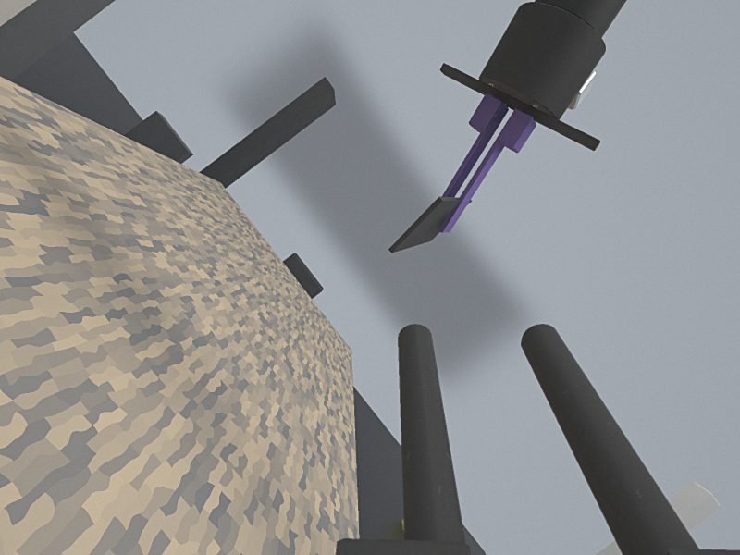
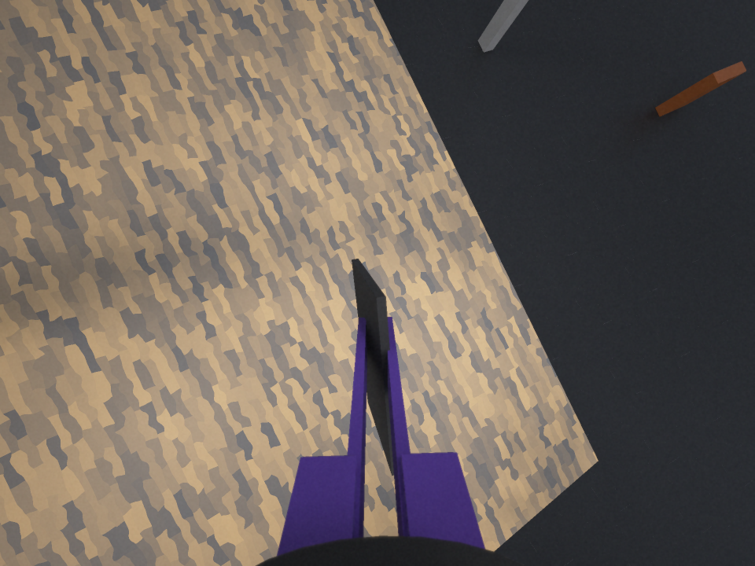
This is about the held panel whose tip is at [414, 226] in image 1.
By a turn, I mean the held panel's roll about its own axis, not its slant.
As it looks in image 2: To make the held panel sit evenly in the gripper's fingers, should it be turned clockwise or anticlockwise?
clockwise

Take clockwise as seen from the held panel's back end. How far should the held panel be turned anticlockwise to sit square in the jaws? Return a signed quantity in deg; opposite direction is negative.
-13.6

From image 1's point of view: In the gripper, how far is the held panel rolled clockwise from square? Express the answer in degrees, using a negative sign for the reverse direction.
13.6
